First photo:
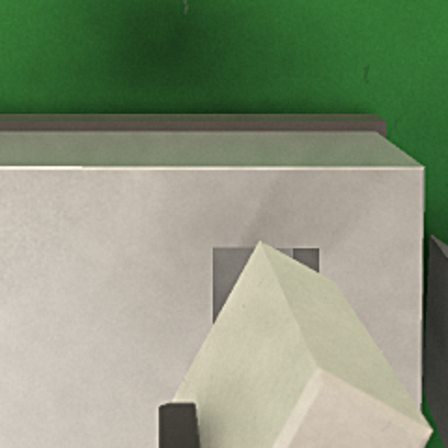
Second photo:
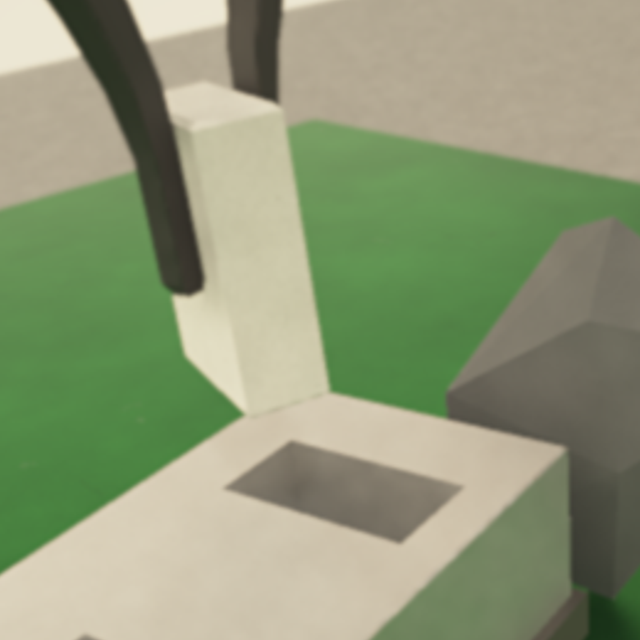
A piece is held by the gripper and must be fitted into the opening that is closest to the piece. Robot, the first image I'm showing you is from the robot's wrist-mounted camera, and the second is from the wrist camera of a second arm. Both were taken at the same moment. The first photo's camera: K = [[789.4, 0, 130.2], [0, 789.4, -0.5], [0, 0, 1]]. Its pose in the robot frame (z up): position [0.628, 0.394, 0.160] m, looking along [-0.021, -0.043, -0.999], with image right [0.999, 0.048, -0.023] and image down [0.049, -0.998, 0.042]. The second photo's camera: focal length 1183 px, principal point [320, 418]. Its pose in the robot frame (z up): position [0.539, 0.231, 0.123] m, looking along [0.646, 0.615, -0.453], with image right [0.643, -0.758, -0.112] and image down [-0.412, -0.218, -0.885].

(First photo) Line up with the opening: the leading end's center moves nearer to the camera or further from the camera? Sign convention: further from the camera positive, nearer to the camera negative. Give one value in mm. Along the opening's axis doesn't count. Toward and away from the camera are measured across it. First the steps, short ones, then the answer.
The first photo: leading end at [248, 346], opening at [265, 347]
The second photo: leading end at [254, 377], opening at [341, 487]
Let g be the gap along the axis, d the offset away from the first photo's camera, and s the offset to the right in the first photo
s ≈ -2.4 mm
In the first photo it looks -0.7 mm out along the axis: 0.46 g + 0.89 d + 0.02 s = -0.7
In the second photo it looks 17.0 mm out along the axis: 0.86 g - 0.21 d + 0.46 s = 17.0
Solving: g = 18.5 mm, d = -10.3 mm
So: 10.3
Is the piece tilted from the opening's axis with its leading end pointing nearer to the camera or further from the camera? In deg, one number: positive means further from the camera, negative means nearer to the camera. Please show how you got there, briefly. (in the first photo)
If it were straight, the piece would be seen about 27° from end-on
It's seen about 24° from end-on
Its tail end leans 27 - 24 = 3° nearer to the camera, so its leading end points further from the camera
So: 3
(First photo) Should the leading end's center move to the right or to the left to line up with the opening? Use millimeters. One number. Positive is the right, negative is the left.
2.4
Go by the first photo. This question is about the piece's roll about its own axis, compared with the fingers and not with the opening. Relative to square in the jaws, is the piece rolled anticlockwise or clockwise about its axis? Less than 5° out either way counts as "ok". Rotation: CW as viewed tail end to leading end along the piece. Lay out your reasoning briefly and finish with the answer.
Across its leading end, its midline runs from [216, 328] to [280, 363]
Square in the fingers, that would run from [212, 345] to [284, 346]
So it's rolled about 29° clockwise
So: clockwise
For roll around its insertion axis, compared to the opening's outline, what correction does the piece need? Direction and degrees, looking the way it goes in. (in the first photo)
Counterclockwise 29°
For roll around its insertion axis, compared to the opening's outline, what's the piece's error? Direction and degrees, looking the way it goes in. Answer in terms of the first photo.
Clockwise 29°
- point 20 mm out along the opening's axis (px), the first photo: [287, 418]
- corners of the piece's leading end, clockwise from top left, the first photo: [261, 246], [325, 282], [235, 445], [172, 409]
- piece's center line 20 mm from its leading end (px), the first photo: [270, 423]
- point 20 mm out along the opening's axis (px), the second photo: [326, 364]
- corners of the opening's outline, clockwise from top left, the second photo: [221, 488], [291, 439], [466, 486], [400, 544]
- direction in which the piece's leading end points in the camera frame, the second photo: [0.15, 0.89, 0.43]
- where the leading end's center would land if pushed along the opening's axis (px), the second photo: [271, 489]
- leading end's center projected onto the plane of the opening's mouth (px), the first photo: [233, 290]
